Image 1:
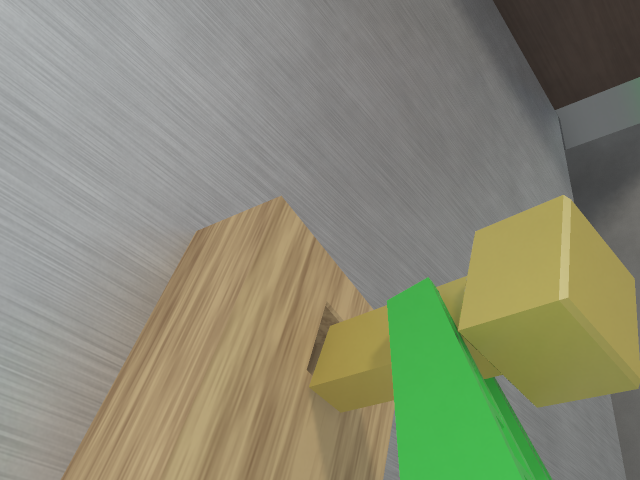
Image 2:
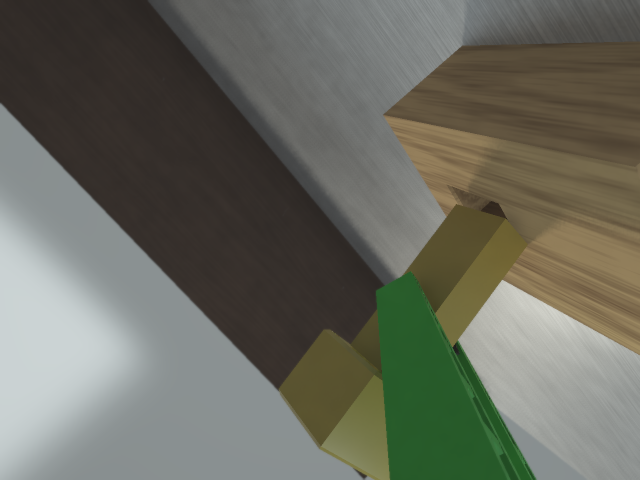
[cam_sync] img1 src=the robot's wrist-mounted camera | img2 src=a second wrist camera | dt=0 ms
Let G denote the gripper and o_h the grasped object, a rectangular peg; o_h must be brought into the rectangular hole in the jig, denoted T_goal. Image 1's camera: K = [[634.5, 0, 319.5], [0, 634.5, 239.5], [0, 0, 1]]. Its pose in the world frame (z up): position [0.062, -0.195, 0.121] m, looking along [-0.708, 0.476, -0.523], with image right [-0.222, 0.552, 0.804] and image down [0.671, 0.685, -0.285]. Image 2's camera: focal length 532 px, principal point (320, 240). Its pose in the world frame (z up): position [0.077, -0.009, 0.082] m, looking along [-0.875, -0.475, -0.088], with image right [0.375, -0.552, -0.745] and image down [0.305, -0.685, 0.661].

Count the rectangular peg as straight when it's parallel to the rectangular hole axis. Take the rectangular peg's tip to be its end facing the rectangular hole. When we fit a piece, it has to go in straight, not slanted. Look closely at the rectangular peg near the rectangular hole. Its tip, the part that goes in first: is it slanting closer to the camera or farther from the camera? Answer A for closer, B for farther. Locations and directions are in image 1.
B
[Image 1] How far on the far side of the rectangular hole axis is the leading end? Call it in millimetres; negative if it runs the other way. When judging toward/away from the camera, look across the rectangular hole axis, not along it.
-4
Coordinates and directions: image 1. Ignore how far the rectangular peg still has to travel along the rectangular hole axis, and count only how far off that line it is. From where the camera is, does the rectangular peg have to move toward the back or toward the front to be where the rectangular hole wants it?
back
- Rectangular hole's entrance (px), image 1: (333, 351)
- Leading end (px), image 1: (335, 368)
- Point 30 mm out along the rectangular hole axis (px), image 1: (439, 326)
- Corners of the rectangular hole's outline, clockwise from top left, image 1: (327, 304), (355, 336), (339, 401), (309, 369)
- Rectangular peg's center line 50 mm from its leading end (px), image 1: (511, 315)
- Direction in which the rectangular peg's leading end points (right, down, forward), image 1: [-0.68, 0.34, 0.65]
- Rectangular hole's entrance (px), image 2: (482, 213)
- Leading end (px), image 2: (490, 223)
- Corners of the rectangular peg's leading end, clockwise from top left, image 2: (456, 204), (505, 218), (528, 244), (477, 228)
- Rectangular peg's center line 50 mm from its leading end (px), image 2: (375, 378)
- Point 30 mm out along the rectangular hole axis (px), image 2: (401, 287)
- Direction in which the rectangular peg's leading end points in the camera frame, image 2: [0.61, -0.79, 0.08]
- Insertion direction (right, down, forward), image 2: [0.74, -0.66, 0.09]
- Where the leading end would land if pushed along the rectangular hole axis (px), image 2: (495, 219)
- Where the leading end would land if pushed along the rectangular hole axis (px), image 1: (329, 369)
